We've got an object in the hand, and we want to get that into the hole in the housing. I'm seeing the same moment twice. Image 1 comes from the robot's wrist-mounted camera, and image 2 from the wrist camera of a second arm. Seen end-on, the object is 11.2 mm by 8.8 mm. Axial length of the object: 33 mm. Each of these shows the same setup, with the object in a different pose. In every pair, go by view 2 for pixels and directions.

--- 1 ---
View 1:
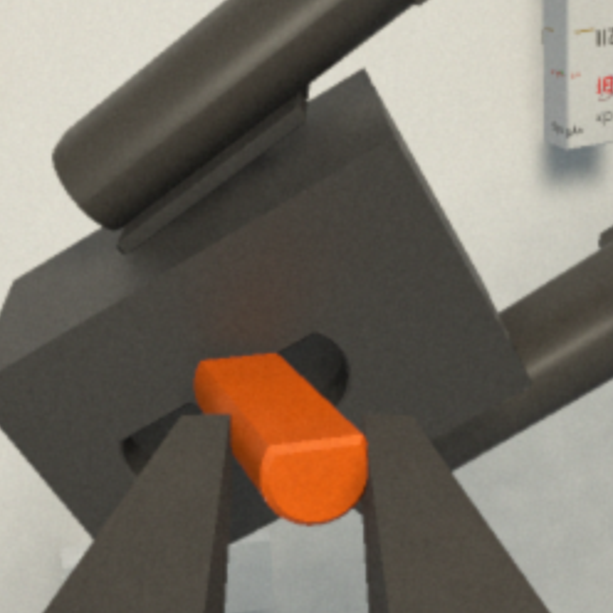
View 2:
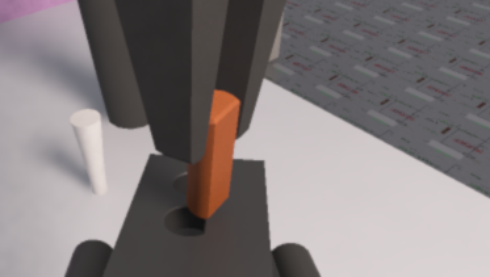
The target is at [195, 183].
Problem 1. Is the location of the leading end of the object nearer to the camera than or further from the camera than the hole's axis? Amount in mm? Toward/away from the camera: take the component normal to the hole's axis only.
12.7 mm nearer

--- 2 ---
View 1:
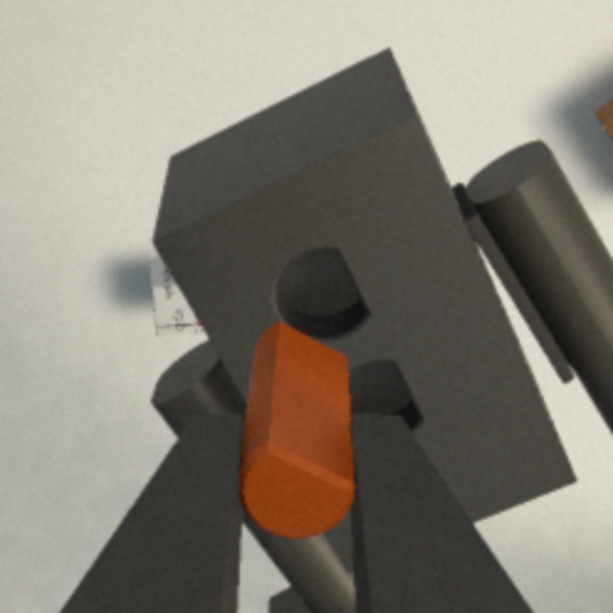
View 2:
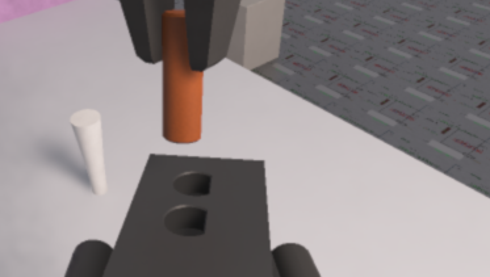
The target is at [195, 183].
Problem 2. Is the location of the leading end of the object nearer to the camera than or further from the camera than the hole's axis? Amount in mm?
0.4 mm further

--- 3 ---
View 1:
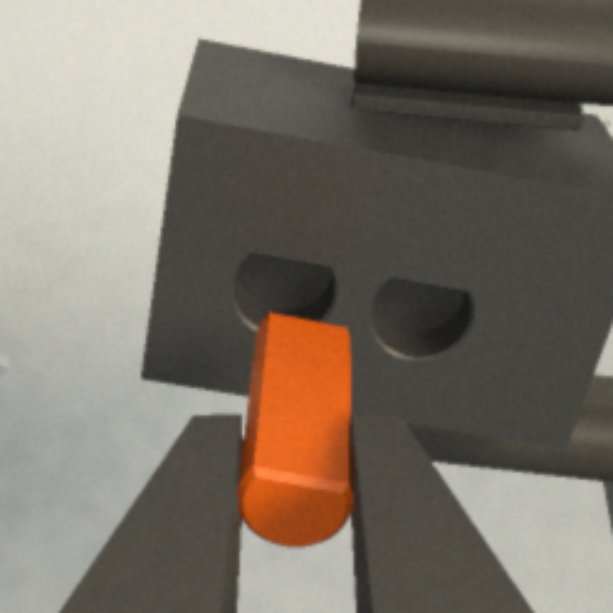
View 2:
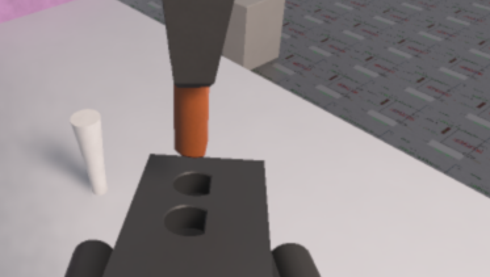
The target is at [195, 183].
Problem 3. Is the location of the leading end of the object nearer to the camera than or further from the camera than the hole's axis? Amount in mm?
2.4 mm nearer

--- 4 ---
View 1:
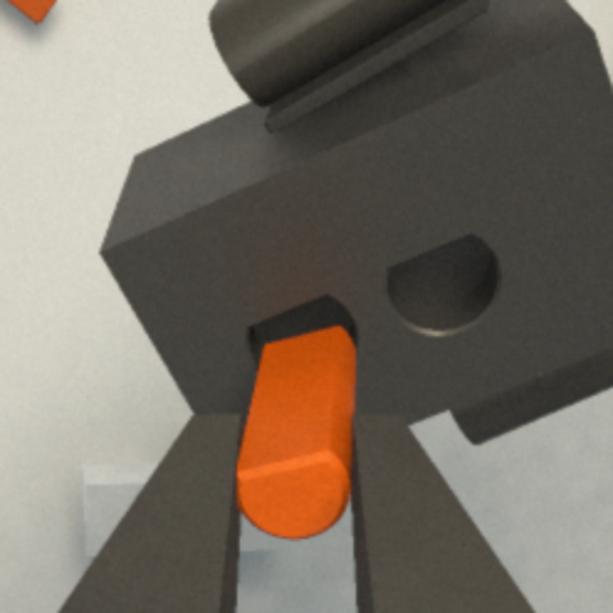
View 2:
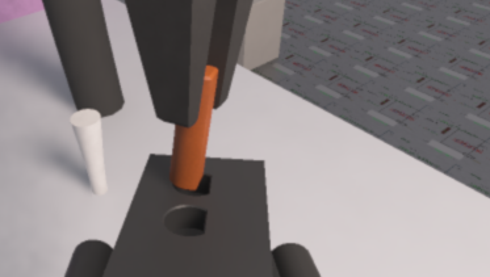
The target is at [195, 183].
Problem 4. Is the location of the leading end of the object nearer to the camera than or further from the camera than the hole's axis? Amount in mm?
0.1 mm further
